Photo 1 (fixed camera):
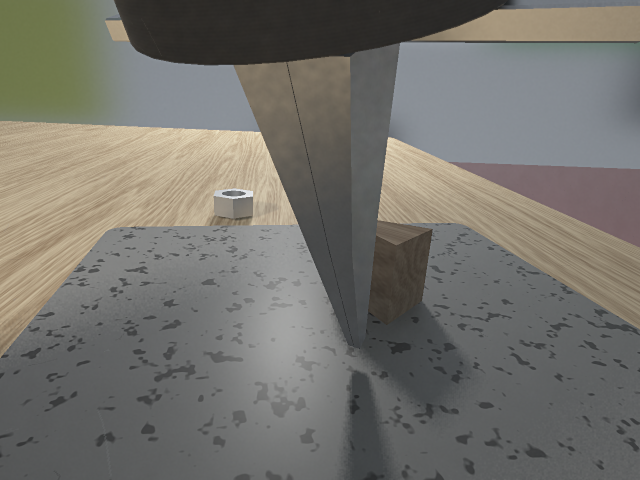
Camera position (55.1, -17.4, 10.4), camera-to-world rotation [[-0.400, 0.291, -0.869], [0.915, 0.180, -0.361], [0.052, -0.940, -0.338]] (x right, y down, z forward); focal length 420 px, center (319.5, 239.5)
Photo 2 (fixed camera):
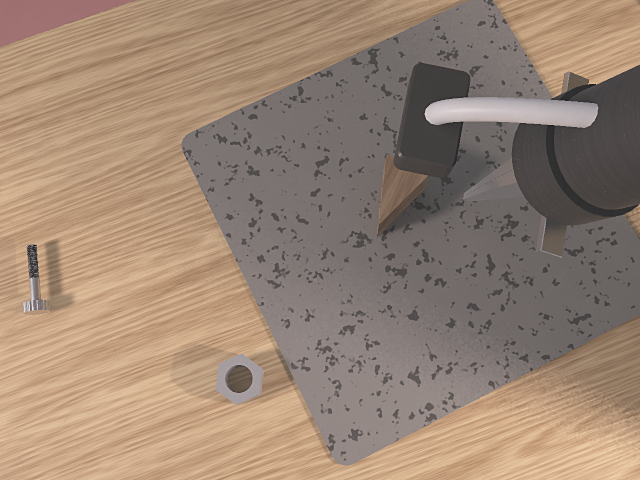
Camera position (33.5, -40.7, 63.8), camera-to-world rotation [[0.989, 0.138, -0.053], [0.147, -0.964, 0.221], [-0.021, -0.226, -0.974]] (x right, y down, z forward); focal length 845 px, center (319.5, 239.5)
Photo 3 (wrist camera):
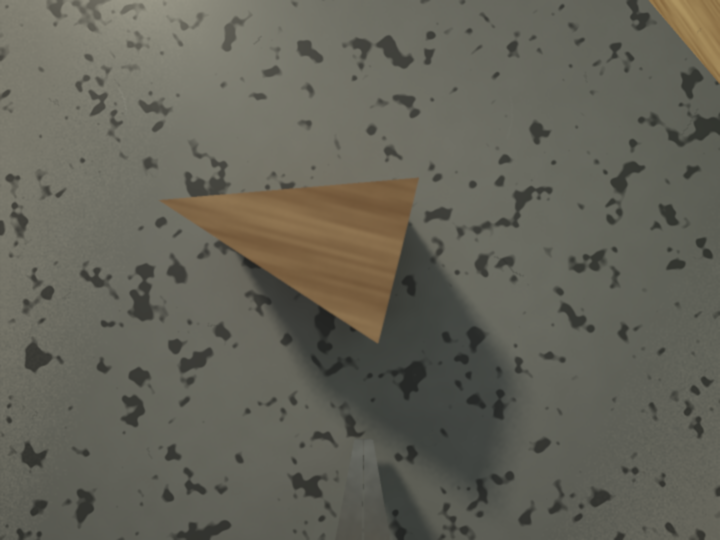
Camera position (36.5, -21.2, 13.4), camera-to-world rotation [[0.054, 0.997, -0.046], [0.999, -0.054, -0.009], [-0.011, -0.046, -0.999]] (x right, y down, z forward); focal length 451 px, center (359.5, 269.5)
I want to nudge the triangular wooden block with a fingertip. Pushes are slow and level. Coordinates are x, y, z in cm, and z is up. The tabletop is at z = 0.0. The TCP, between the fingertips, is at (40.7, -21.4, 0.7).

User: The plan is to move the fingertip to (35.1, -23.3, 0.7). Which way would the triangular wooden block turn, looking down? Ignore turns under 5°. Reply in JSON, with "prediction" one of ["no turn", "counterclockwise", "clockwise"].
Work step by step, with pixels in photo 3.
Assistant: The push goes from (363, 444) to (288, 248).
In photo 3, it goes mostly up.
The center of mass is at (326, 248). Projected to the push's height, it's at (330, 253).
The push's line passes left of the center of mass.
Pushing up, left of the center of mass, turns it clockwise.
Answer: {"prediction": "clockwise"}

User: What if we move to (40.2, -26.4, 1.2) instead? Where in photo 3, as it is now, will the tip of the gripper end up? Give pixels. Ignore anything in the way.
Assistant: (177, 440)
